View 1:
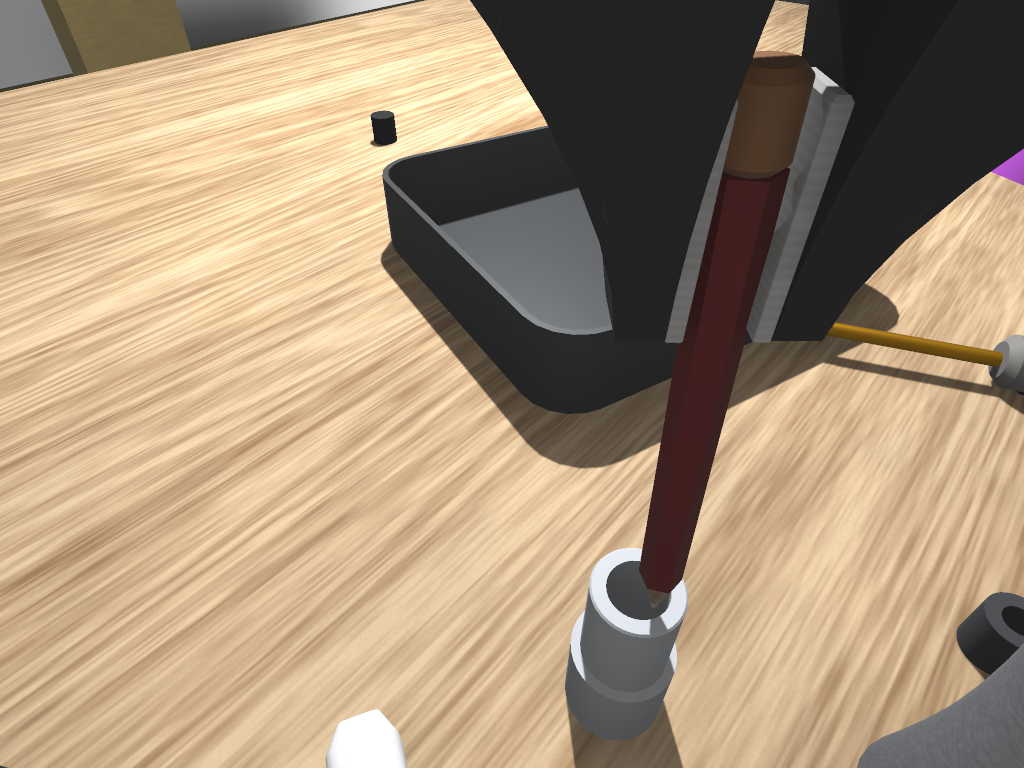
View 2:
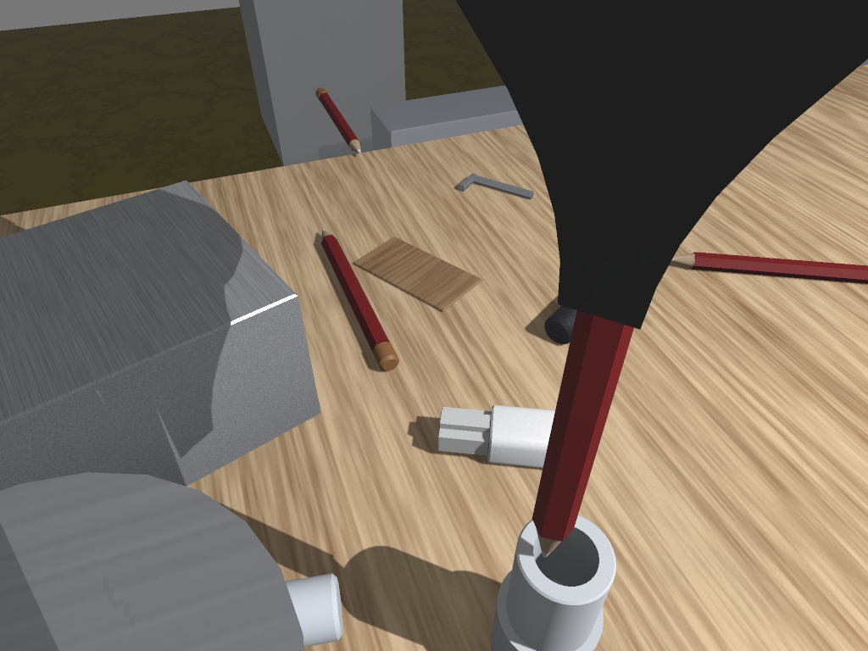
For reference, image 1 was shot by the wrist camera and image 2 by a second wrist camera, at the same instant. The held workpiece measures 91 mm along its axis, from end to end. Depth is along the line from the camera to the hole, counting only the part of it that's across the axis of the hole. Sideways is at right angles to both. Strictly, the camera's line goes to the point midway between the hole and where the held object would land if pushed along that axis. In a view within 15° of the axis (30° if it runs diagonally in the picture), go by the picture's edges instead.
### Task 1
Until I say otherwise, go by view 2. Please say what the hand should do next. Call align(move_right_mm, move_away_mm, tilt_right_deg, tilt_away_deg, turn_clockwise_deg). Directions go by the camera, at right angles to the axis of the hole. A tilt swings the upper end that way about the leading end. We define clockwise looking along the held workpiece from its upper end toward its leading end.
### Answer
align(3.6, 1.9, 0, -3, 0)
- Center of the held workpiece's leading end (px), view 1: (653,606)
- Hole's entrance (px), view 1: (638,589)
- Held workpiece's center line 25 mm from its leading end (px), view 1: (670,525)
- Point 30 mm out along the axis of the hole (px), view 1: (665,488)
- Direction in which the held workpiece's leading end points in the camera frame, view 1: [0.04, 0.74, 0.67]
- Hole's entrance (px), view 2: (566,554)
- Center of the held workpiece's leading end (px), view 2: (544,555)
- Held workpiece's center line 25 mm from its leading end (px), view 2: (565,472)
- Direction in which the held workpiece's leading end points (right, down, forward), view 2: [-0.02, 0.77, 0.64]
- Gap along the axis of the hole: 0.2 mm
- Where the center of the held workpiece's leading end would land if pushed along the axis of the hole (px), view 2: (544,556)
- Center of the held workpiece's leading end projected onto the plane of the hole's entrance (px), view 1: (653,606)
